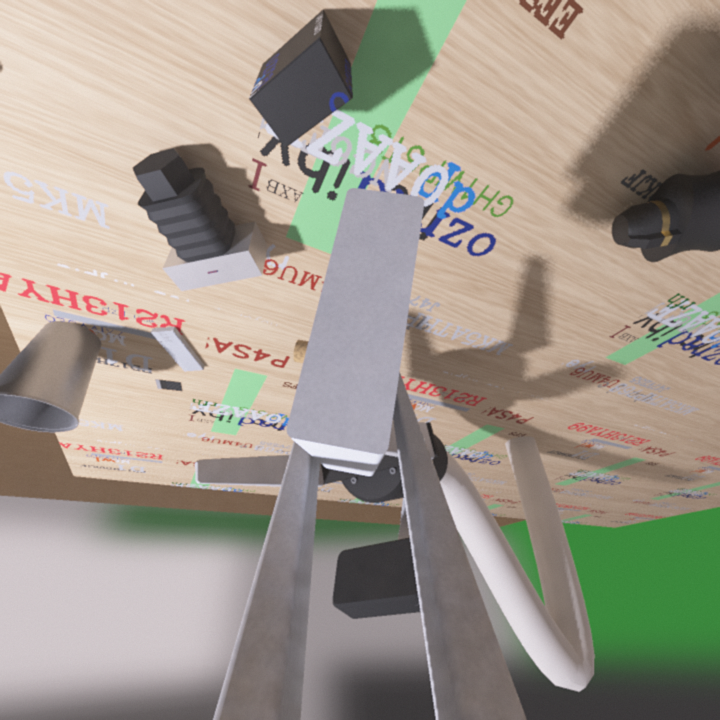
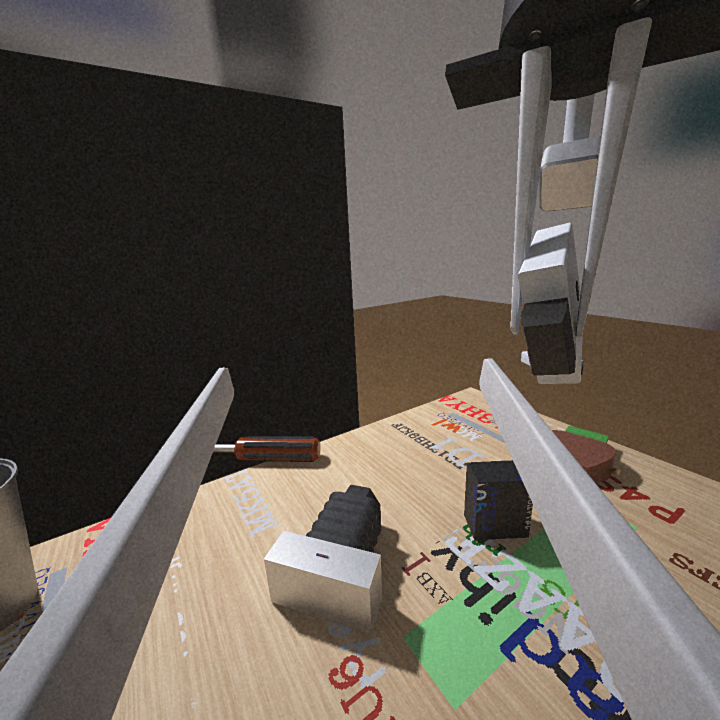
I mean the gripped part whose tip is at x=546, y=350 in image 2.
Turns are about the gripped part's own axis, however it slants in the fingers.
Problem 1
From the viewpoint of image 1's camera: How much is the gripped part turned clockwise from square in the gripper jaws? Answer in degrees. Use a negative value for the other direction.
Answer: 12
